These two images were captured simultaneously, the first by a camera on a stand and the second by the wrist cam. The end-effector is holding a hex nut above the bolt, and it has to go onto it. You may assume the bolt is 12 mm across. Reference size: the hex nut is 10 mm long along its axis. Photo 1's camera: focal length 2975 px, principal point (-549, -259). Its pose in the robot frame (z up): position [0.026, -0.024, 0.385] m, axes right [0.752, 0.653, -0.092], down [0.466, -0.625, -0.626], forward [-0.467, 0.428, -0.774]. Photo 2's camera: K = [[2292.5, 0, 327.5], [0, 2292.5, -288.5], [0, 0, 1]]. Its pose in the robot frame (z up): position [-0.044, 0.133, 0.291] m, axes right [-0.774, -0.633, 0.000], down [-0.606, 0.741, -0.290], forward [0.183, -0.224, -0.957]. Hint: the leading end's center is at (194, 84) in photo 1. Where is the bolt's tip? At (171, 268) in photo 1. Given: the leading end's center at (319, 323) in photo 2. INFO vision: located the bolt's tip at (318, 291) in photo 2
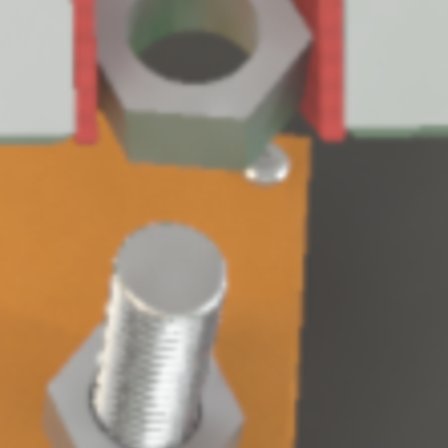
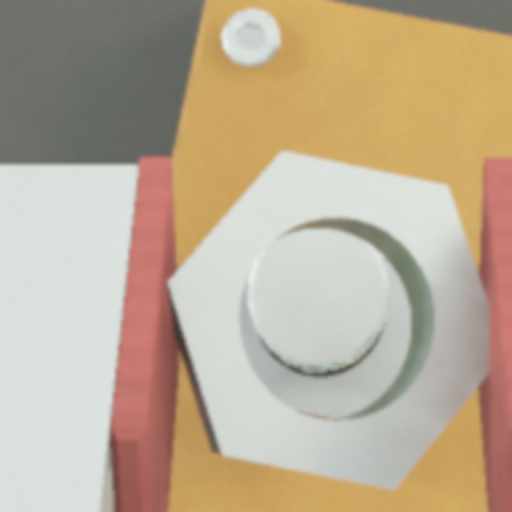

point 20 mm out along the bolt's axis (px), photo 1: (190, 171)
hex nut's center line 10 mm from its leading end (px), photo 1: (192, 29)
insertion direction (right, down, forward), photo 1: [0.09, 0.63, 0.77]
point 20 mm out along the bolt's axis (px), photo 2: (317, 278)
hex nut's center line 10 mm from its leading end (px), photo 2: (337, 317)
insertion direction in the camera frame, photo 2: [0.00, 0.29, 0.96]
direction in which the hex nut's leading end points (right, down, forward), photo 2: [-0.12, 0.29, 0.95]
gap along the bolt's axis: 30.8 mm
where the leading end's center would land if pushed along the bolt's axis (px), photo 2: (320, 336)
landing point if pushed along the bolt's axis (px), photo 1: (165, 239)
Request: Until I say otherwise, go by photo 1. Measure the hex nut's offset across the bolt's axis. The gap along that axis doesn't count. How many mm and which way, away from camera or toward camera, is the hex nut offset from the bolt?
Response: 3.3 mm away from the camera.
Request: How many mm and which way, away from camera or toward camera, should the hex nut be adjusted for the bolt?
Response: 3.3 mm toward the camera.
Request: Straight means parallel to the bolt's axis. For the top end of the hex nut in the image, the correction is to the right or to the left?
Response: right
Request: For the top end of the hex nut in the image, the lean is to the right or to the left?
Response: left
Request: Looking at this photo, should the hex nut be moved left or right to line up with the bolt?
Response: It should be moved right.
